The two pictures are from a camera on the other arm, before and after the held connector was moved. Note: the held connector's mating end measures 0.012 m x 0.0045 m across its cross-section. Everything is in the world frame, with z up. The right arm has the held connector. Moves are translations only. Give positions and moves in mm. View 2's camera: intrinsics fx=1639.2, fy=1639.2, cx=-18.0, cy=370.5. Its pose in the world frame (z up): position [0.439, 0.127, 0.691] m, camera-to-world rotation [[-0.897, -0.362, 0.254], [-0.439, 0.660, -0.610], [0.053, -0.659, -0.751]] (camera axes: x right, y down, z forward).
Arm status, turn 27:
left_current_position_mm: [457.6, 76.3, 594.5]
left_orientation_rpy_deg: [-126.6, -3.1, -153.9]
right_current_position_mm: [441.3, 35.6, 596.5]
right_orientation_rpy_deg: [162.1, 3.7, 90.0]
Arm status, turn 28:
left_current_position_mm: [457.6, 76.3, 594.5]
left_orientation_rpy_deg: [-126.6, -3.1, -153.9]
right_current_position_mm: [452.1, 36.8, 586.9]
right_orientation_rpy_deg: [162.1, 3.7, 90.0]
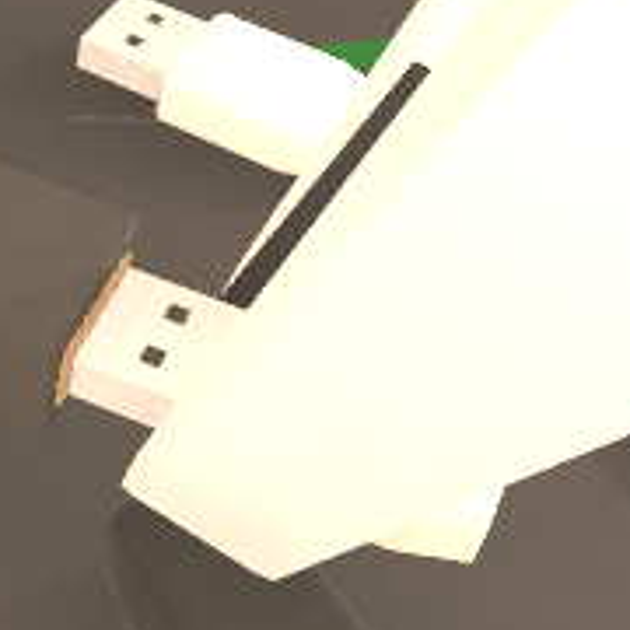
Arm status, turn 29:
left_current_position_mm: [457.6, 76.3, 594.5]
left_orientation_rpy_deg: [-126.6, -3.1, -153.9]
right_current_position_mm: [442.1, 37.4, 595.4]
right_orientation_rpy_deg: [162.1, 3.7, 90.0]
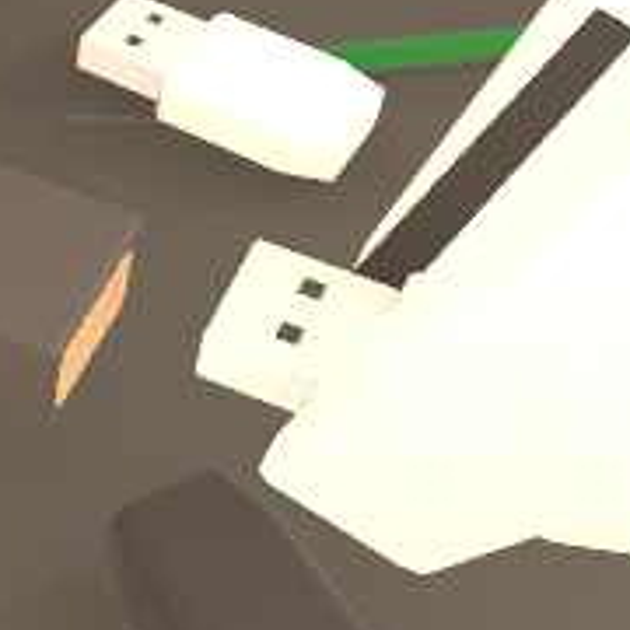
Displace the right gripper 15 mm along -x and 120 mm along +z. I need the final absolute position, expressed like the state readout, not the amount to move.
[427.1, 37.4, 715.4]
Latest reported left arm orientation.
[-126.6, -3.1, -153.9]
